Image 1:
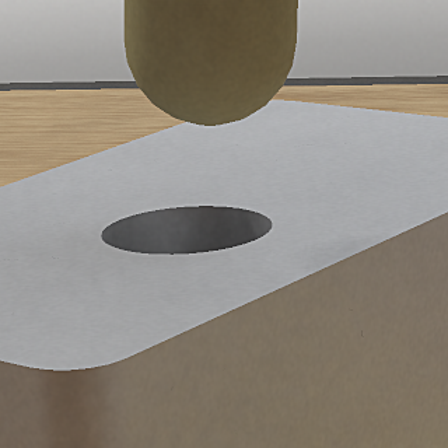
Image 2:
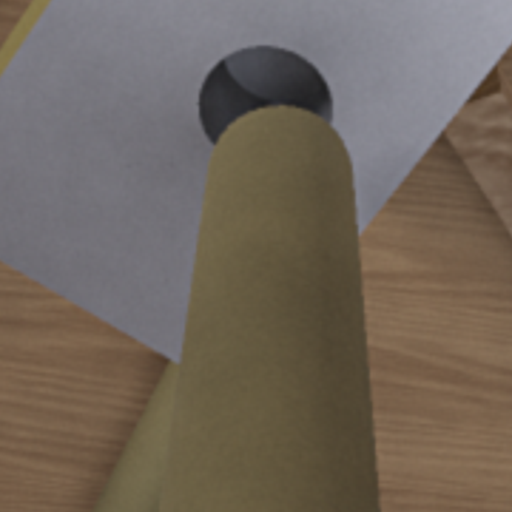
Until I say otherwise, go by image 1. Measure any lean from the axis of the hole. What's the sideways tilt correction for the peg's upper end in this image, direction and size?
Left, 4°
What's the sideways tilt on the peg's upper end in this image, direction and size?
Right, 4°
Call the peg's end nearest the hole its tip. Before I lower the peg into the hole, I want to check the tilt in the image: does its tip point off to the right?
No
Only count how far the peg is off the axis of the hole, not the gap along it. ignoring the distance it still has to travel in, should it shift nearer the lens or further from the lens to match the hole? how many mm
further from the lens, 0.8 mm
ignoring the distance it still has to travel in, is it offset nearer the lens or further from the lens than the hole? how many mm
nearer the lens, 0.8 mm
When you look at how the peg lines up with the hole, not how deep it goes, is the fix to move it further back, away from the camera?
Yes
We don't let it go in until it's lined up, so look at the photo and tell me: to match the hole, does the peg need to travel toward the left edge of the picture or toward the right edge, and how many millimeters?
Toward the left edge, 3.3 mm
